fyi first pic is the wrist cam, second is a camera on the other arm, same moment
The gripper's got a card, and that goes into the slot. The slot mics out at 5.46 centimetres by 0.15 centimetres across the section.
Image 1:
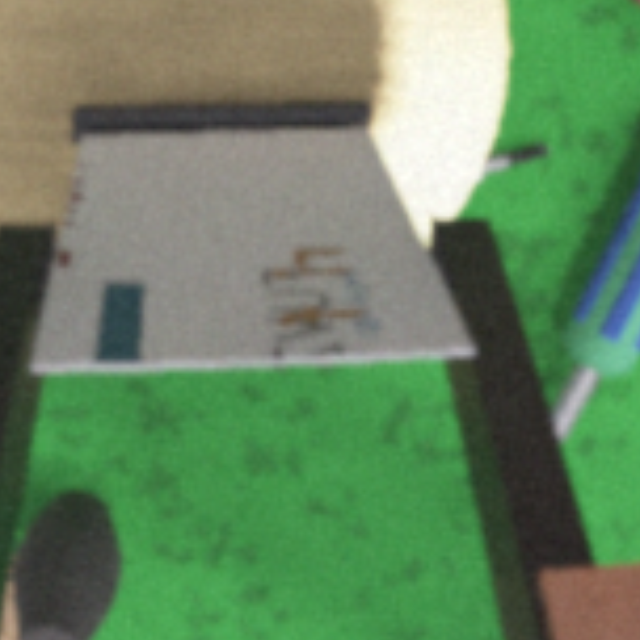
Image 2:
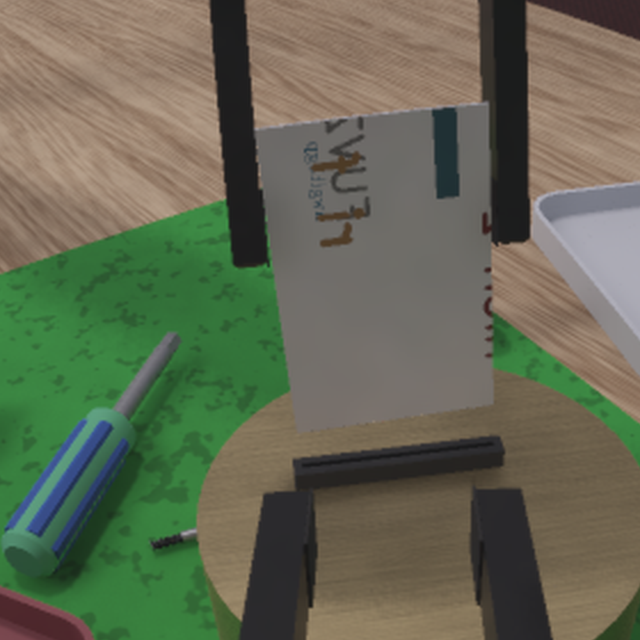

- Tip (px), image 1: [227, 134]
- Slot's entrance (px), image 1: [221, 127]
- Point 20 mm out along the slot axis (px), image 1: [220, 154]
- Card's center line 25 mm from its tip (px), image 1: [232, 182]
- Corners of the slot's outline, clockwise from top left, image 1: [89, 125], [354, 121], [354, 128], [89, 132]
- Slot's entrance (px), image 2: [399, 454]
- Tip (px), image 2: [395, 418]
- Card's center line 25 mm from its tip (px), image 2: [389, 340]
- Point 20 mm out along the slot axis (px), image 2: [398, 399]
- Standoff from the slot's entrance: 15.6 mm
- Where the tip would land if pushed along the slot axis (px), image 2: [396, 460]
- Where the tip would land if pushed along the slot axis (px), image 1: [227, 114]
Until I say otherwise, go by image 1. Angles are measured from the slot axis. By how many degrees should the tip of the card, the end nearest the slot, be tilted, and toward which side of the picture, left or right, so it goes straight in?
3° to the right
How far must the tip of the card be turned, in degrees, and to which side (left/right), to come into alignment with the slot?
3 degrees, right
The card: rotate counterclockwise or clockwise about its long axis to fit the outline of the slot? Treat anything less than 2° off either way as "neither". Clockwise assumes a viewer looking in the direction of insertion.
neither
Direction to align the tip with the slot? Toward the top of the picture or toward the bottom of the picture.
Down
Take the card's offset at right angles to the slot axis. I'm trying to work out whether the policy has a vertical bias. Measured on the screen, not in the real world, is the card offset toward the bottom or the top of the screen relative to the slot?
Top
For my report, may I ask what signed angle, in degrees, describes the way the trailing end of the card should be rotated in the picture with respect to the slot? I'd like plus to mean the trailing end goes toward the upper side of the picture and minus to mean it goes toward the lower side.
+4°
